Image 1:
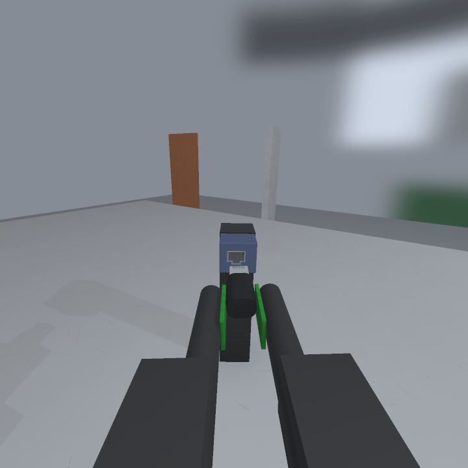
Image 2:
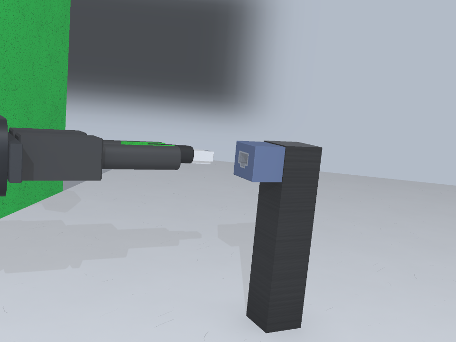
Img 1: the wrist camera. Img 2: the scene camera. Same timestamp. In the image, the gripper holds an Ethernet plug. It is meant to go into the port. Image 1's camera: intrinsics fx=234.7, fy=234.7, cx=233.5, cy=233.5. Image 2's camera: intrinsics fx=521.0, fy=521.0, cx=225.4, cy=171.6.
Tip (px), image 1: [238, 270]
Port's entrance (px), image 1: [236, 256]
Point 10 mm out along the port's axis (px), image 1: [236, 261]
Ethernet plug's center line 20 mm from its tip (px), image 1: [239, 285]
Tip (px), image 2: [210, 155]
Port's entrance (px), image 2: [243, 158]
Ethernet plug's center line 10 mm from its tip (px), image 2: [196, 154]
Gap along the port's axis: 26.4 mm
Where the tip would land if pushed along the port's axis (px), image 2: [244, 156]
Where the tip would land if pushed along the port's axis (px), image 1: [237, 254]

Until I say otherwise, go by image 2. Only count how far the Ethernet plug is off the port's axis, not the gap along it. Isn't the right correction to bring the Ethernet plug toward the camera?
No

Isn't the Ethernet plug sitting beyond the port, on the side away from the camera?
No

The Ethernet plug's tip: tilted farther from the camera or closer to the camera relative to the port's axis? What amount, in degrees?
0°
